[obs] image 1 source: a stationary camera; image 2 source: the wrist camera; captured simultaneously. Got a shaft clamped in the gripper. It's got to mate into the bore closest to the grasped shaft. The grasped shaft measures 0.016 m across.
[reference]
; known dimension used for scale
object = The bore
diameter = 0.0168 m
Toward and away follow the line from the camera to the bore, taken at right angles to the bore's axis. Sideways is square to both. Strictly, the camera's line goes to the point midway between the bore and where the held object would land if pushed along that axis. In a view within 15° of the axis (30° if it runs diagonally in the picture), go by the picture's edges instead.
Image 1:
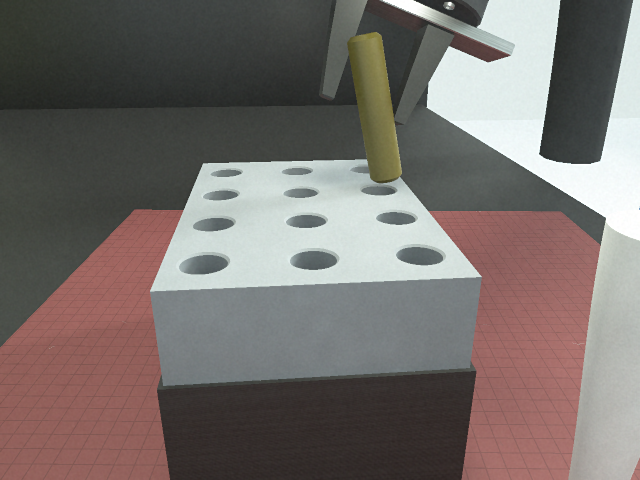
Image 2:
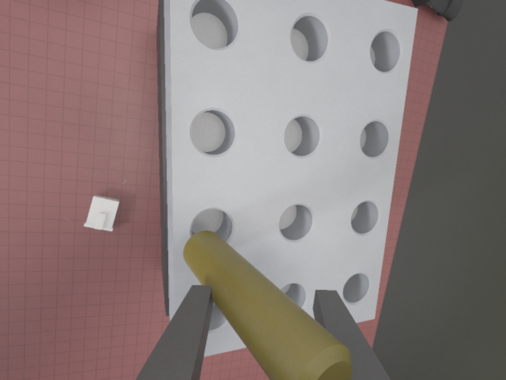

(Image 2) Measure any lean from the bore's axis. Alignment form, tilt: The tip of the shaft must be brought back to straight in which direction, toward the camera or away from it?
The tip must be brought back 7° away from the camera.
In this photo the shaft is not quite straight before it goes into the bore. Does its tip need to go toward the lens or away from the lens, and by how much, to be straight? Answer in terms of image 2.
Away from the lens, 7°
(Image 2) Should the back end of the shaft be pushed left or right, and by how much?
Left, 9°
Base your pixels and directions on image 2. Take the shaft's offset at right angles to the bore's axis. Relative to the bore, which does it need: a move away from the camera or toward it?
toward
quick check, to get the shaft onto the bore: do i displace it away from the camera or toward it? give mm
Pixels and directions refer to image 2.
toward the camera, 3.1 mm
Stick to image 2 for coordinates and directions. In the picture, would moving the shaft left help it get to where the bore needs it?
No
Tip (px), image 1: [386, 179]
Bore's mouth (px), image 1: [378, 189]
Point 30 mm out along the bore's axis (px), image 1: [381, 128]
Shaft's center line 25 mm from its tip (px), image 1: [378, 130]
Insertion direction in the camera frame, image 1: [0.00, 0.92, 0.39]
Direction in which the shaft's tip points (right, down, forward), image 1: [0.20, 0.91, 0.36]
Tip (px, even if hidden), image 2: [201, 247]
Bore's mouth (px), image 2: [212, 229]
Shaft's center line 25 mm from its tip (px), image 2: [229, 278]
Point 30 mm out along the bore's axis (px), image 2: [232, 261]
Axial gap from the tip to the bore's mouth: 3.3 mm
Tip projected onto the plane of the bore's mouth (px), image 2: [200, 244]
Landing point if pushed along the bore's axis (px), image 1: [386, 185]
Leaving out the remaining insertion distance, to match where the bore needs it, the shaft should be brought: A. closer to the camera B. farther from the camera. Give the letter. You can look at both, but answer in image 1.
A
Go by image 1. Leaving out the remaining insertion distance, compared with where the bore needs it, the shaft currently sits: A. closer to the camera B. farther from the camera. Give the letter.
B
